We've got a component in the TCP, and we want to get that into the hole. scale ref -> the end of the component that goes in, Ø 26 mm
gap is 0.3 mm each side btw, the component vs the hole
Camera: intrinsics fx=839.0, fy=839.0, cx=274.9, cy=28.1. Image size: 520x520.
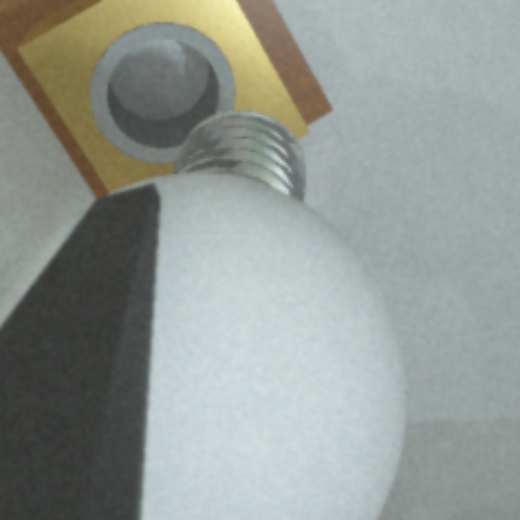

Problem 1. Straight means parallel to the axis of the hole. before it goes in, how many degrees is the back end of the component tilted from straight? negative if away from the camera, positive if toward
-7°
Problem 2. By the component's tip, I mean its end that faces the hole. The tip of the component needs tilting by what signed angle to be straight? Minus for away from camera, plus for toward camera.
-7°
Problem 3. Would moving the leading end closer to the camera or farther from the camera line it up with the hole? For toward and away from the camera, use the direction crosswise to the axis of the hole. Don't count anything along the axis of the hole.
closer
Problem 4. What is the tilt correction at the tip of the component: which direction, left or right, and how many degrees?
Left, 17°
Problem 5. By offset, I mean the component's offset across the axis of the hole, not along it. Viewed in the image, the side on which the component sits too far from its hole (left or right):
Right
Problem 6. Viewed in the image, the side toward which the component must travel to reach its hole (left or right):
Left
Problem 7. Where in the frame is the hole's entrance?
(163, 94)
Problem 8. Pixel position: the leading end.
(243, 165)
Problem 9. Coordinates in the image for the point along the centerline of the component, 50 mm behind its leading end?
(205, 340)
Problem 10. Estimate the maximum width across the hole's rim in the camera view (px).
113 px
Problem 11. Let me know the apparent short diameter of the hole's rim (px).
108 px
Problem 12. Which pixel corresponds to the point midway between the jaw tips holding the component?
(207, 369)
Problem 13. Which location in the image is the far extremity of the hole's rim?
(180, 145)
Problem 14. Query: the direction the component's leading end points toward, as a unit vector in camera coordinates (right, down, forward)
[0.07, -0.35, 0.94]
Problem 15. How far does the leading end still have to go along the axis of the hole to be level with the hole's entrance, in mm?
Hard to tell when looking along the axis: probably 31 to 52 mm. A side view would settle it.
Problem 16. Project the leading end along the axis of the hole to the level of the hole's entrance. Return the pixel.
(221, 116)
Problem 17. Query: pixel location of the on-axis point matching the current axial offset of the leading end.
(173, 139)
